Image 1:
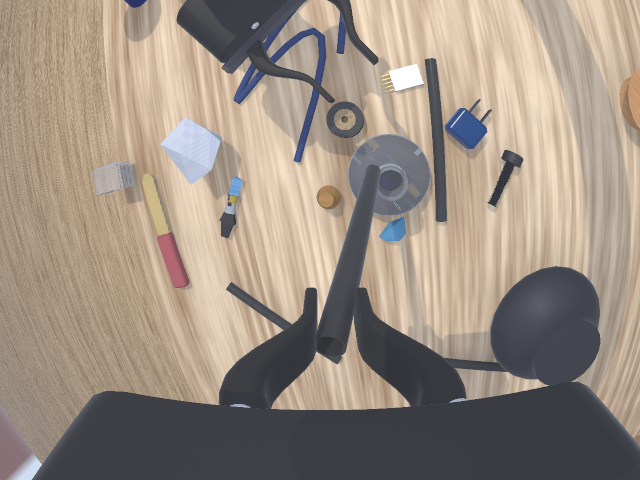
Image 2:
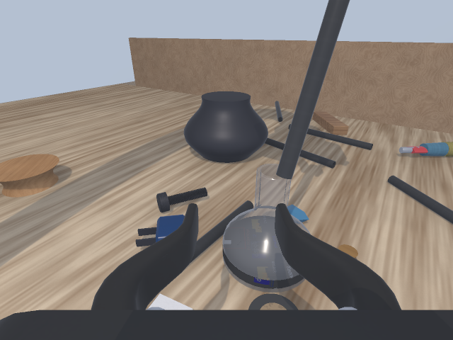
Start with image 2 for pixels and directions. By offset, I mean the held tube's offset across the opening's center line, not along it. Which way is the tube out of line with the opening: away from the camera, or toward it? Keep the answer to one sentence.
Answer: It is out of line toward the camera.
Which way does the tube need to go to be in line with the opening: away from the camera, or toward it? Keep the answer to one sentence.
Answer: It needs to go away from the camera.
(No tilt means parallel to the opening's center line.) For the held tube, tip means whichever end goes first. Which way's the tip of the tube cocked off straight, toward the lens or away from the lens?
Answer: Toward
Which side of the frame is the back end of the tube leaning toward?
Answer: Right
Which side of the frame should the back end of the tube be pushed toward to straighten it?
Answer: Left
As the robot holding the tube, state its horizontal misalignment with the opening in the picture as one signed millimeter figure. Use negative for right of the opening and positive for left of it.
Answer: -6.3 mm
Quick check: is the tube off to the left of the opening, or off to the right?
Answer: It's off to the right.
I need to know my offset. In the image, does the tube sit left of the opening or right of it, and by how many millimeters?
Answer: Right of it, 6.3 mm
